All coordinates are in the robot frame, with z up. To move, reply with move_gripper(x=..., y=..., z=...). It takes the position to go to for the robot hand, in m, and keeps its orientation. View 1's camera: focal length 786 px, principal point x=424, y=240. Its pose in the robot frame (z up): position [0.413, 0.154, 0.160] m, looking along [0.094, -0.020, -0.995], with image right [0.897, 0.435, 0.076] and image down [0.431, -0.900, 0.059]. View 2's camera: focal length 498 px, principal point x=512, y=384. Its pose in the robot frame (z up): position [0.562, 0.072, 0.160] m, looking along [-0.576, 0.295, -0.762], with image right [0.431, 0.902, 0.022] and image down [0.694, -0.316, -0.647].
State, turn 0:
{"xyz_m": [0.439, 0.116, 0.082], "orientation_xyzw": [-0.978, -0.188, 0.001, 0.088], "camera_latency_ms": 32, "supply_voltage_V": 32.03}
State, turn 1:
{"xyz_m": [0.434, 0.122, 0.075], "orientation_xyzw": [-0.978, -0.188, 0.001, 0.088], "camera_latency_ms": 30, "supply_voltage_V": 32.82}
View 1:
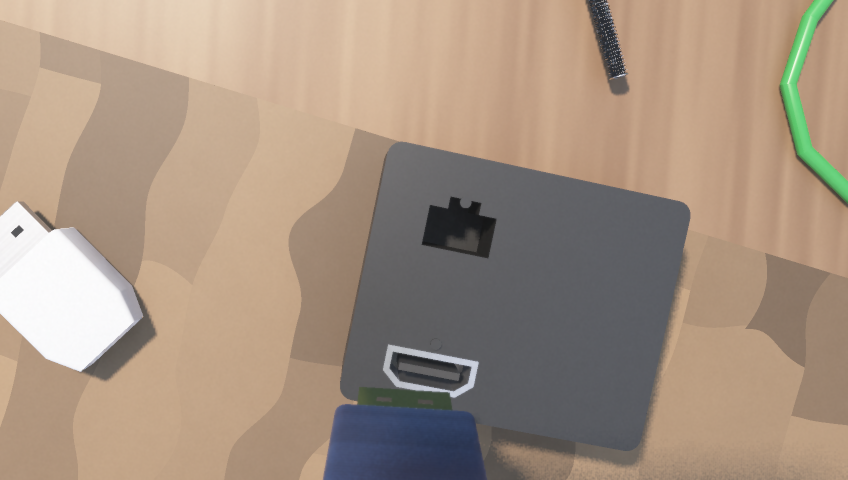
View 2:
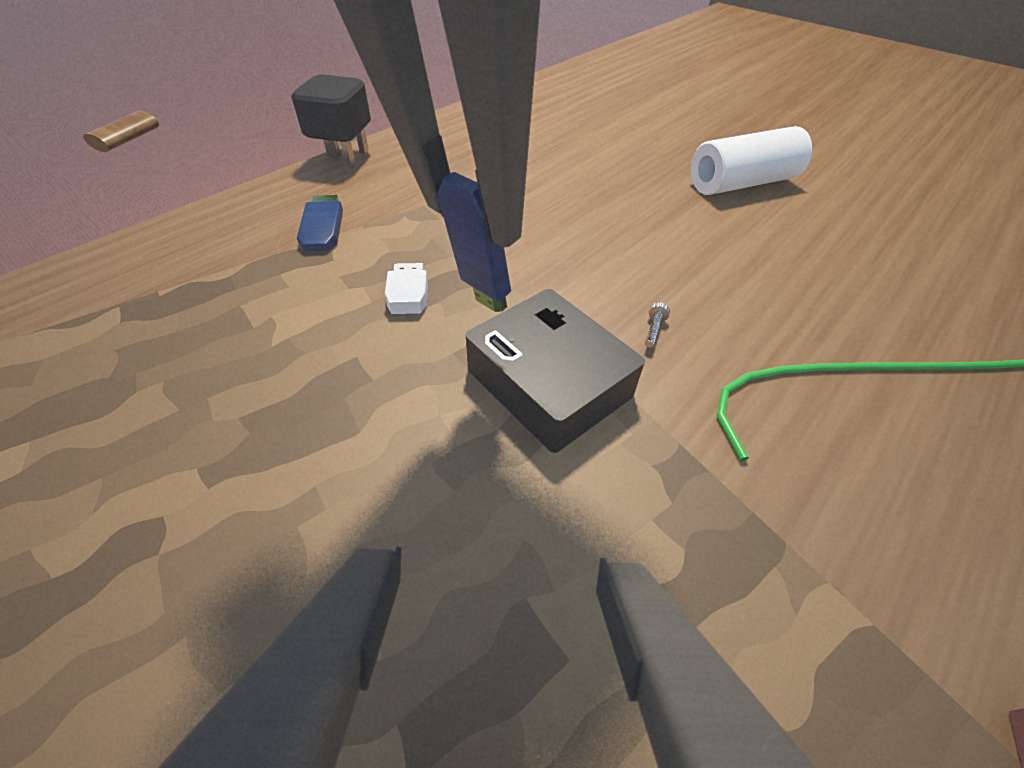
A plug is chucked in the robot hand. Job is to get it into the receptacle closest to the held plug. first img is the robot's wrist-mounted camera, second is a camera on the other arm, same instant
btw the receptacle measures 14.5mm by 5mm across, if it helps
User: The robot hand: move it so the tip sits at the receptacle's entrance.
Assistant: move_gripper(x=0.439, y=0.125, z=0.056)
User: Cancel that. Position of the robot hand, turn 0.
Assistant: [0.439, 0.116, 0.082]
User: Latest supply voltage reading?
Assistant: 32.82 V
